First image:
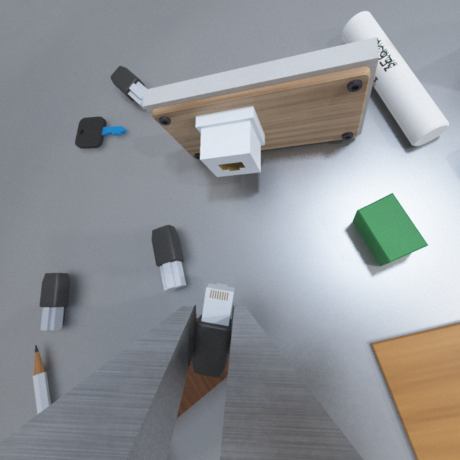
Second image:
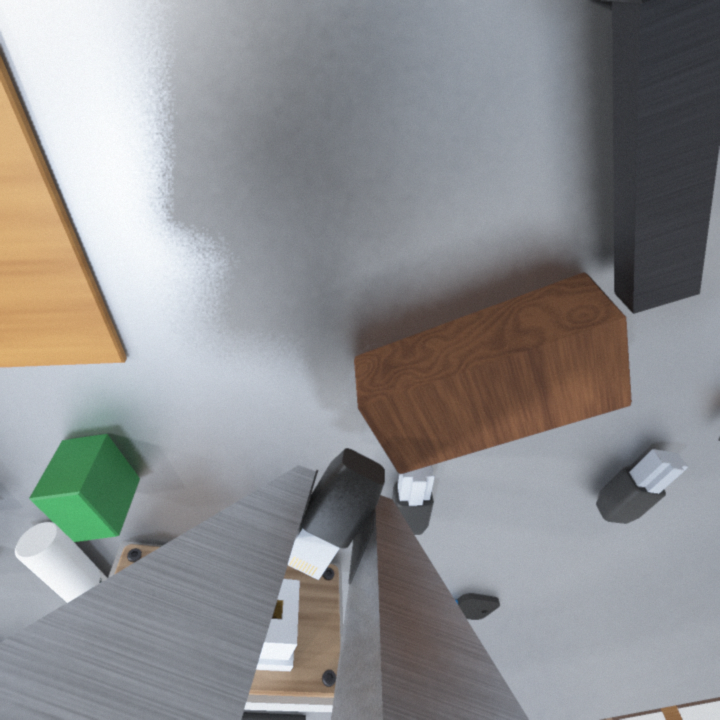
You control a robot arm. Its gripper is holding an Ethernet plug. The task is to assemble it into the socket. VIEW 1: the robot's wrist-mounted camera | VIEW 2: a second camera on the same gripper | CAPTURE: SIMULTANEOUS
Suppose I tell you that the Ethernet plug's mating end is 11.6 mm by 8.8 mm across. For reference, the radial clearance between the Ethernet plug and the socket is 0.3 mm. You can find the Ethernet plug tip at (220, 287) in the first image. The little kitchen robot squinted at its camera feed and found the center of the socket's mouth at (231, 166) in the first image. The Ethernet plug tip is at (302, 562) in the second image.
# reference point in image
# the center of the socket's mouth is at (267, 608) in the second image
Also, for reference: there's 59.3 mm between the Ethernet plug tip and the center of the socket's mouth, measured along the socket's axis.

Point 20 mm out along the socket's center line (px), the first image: (231, 205)
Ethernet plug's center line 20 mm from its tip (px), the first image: (214, 331)
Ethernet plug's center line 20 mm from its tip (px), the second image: (333, 513)
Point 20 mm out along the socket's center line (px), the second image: (277, 584)
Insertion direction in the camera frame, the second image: [-0.28, 0.75, 0.60]
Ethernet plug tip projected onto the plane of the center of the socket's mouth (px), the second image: (266, 641)
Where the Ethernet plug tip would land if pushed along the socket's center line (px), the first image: (222, 157)
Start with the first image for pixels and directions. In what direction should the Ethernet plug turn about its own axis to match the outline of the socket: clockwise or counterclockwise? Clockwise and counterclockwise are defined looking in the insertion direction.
Counterclockwise
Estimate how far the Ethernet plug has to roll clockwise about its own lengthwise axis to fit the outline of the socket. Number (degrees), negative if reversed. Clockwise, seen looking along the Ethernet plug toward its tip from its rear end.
-14.6
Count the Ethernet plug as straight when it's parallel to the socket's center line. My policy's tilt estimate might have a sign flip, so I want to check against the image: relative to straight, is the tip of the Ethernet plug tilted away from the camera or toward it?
The tip is tilted toward the camera.
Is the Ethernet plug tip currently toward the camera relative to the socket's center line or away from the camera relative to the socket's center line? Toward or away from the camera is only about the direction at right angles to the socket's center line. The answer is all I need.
Toward
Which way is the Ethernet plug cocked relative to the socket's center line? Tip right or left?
Right
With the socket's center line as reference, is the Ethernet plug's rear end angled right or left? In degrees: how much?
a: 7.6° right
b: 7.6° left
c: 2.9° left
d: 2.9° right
b
